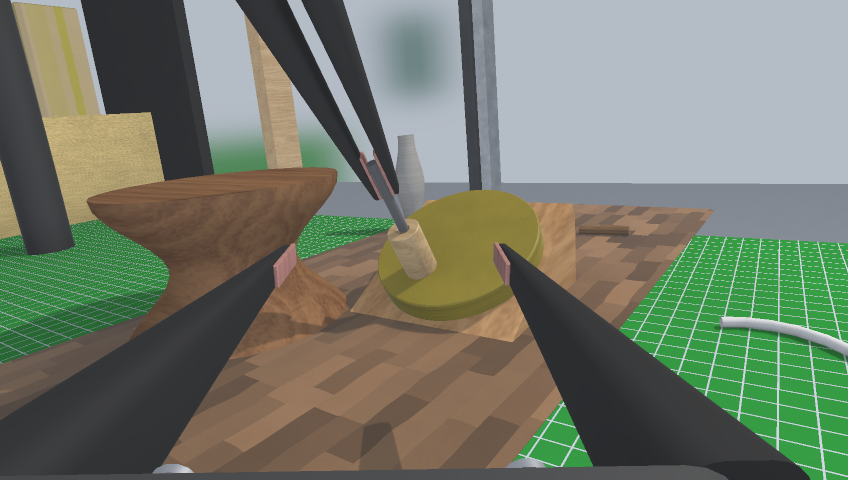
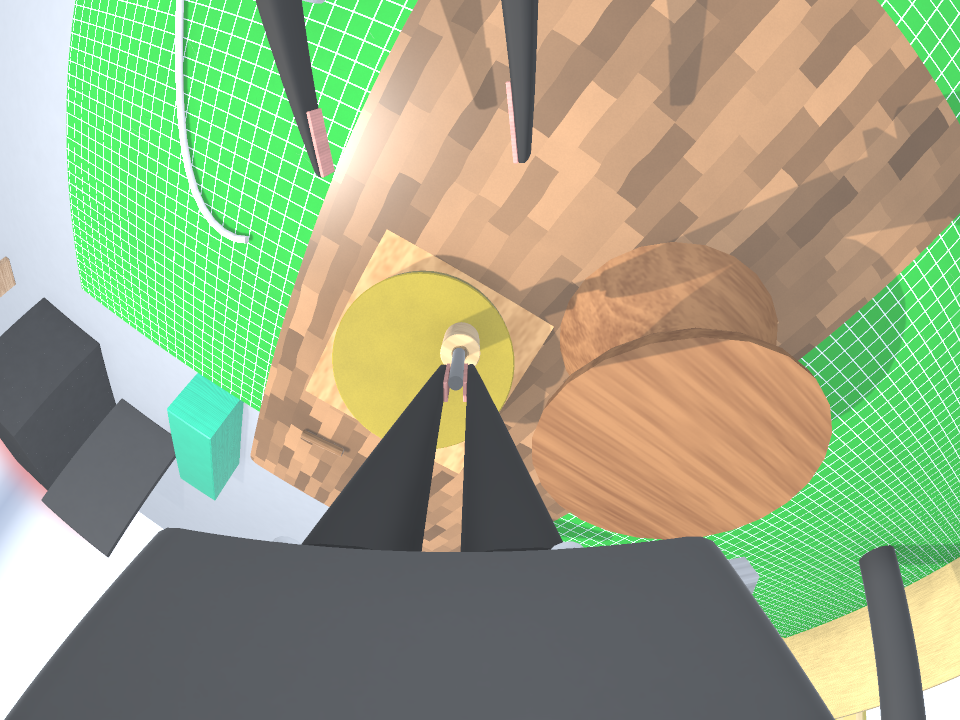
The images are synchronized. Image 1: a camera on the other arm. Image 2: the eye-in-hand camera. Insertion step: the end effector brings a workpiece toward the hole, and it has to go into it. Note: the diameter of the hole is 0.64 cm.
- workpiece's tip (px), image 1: (403,228)
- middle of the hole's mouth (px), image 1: (402,229)
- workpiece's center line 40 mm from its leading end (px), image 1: (372,163)
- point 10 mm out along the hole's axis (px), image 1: (395,214)
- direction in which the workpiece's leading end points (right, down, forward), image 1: [0.34, 0.73, 0.59]
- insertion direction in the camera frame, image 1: [0.34, 0.73, 0.59]
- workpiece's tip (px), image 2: (459,353)
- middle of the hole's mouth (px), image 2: (460,353)
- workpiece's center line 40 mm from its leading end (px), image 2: (455,382)
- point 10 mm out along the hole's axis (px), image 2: (459,359)
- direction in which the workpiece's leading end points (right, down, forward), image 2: [-0.02, -0.26, 0.96]
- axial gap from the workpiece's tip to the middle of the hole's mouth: 0.2 mm
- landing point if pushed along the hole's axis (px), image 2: (459,353)
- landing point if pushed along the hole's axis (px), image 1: (403,229)
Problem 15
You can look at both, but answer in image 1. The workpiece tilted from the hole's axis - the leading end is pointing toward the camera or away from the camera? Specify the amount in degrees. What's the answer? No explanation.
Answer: 0°
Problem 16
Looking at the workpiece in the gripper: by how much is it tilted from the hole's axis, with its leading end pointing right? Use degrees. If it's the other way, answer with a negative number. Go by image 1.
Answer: 0
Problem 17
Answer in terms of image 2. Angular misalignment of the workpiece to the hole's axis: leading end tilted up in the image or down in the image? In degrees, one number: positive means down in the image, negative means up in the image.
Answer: 0
